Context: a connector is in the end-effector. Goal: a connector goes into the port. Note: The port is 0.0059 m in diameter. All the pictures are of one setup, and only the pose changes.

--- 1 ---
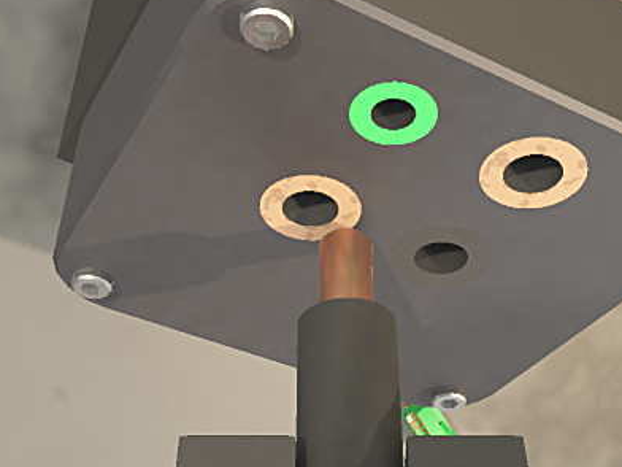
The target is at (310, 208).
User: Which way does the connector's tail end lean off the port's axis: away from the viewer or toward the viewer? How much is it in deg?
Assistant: 0°
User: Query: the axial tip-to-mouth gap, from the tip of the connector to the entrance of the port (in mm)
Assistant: 0.9 mm

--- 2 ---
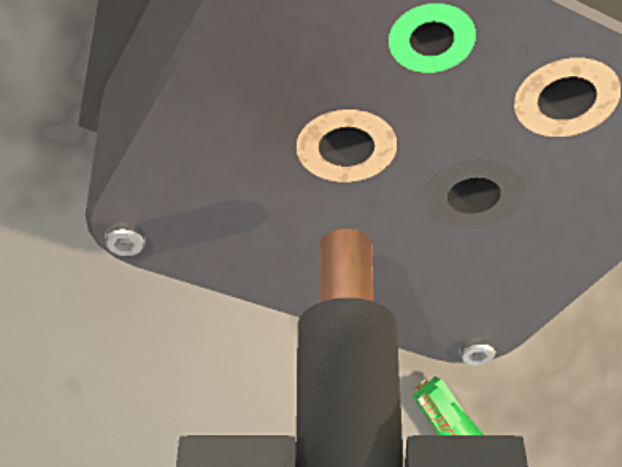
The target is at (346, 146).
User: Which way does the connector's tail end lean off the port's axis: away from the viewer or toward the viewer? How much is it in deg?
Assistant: Away, 2°
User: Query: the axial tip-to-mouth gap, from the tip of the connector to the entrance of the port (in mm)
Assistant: 6.7 mm

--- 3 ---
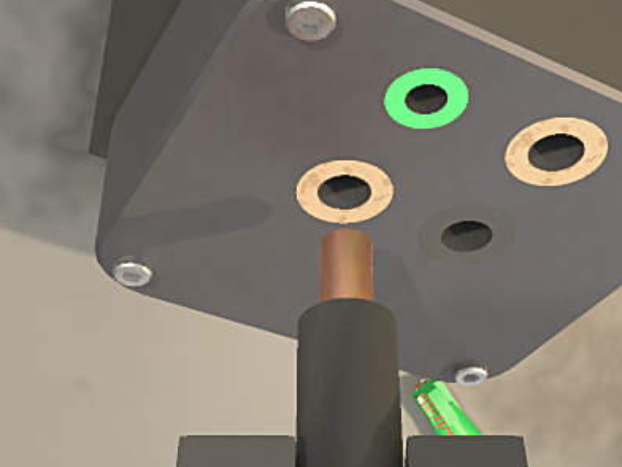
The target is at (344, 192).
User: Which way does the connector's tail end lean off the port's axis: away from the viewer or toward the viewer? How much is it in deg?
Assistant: 0°
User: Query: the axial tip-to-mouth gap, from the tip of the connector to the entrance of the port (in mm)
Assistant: 6.4 mm

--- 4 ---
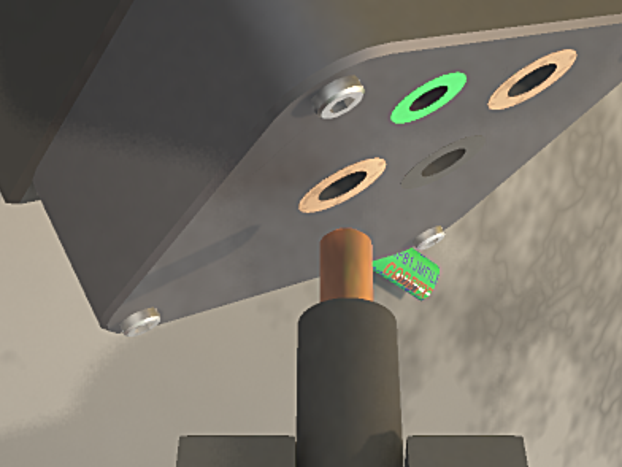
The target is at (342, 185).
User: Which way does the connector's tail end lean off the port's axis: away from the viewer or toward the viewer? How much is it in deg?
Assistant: Toward, 27°
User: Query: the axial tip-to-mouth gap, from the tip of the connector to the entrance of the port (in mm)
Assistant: 5.4 mm

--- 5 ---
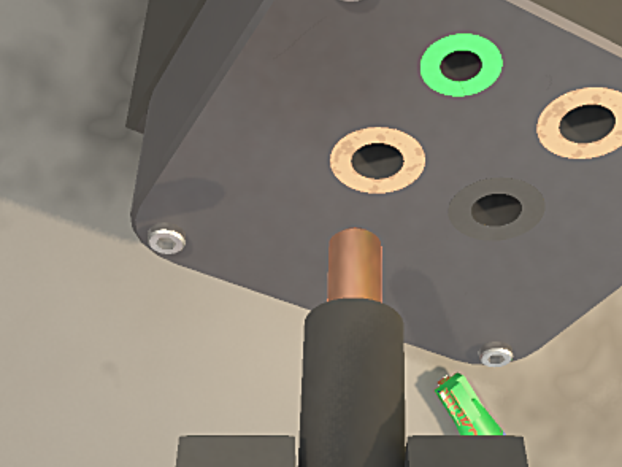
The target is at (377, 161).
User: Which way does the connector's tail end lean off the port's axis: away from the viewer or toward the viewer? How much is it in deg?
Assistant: Away, 2°
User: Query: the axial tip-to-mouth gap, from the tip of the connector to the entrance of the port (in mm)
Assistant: 10.8 mm

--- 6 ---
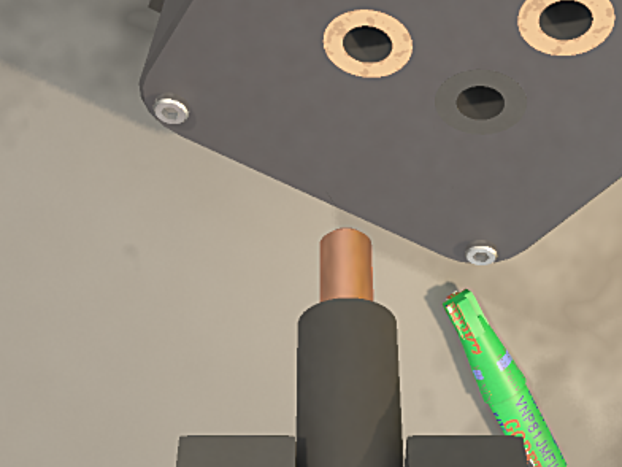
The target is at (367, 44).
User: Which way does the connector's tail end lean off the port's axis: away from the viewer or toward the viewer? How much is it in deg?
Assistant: Toward, 1°
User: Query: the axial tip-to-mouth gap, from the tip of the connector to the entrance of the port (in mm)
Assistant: 26.9 mm

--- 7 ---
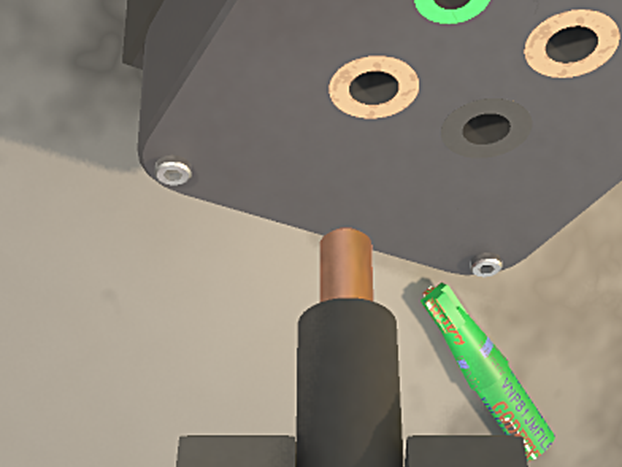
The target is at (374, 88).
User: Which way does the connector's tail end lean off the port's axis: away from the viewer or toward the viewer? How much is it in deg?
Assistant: Toward, 3°
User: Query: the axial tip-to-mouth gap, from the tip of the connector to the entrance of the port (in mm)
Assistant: 21.9 mm
